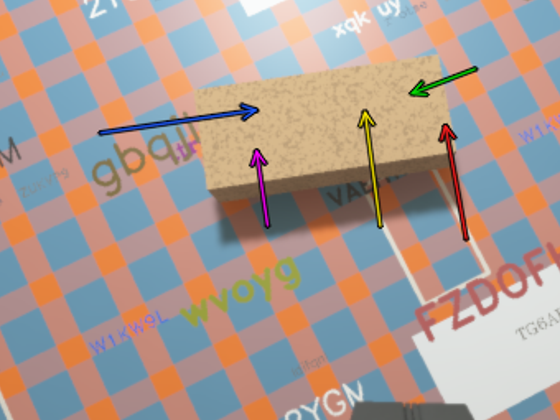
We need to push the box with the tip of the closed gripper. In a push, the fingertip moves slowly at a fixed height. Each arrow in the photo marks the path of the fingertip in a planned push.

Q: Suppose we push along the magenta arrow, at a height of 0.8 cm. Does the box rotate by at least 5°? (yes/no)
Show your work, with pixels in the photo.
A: The push goes from (267, 225) to (256, 151).
In the photo, it goes mostly up.
The center of mass is at (326, 130).
The push's line passes left of the center of mass.
Pushing up, left of the center of mass, turns it clockwise.
Answer: yes
